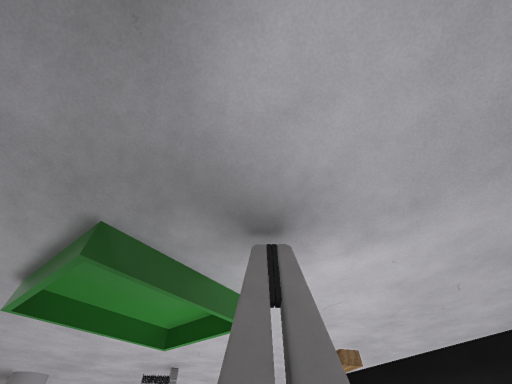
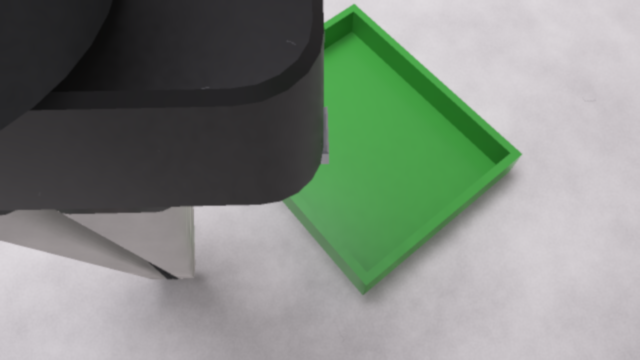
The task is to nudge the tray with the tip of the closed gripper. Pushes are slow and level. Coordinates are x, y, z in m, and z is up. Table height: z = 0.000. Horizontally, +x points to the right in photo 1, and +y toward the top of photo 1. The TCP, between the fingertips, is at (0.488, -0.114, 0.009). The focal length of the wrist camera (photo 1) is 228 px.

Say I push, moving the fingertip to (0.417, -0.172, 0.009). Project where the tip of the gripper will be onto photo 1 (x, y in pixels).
(161, 298)

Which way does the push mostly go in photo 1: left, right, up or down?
left

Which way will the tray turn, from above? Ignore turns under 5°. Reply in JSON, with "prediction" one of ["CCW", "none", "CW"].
{"prediction": "none"}
